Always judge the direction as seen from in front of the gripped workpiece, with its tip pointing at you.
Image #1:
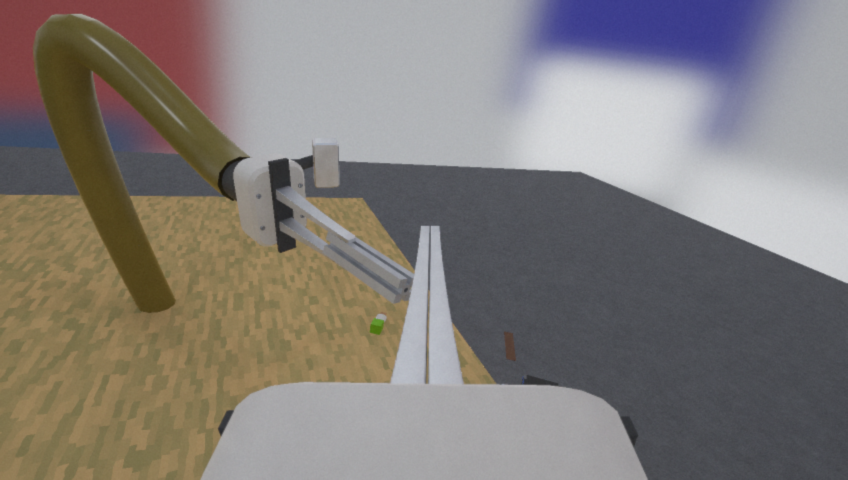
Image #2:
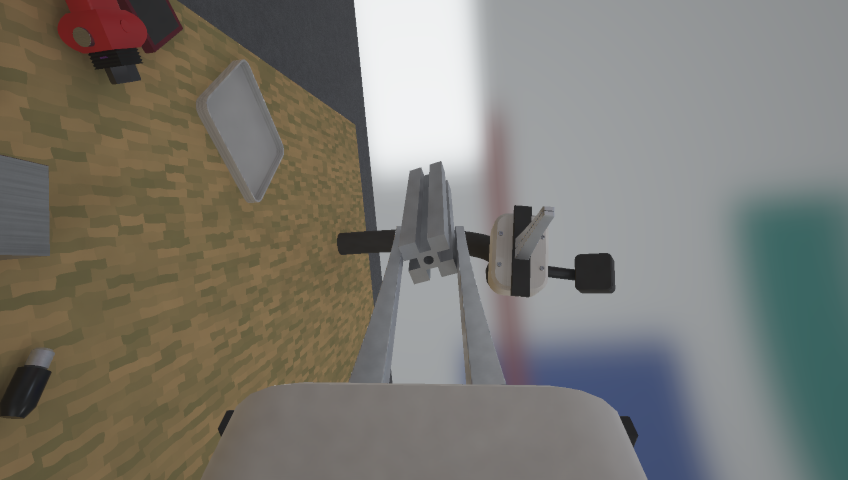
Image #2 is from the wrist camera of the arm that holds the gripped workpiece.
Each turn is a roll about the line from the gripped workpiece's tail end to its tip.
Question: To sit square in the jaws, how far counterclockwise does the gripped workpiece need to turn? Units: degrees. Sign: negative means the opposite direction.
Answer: 18
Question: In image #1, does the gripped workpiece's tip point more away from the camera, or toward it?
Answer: toward
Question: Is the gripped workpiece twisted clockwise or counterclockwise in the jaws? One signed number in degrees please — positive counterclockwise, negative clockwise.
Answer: -18
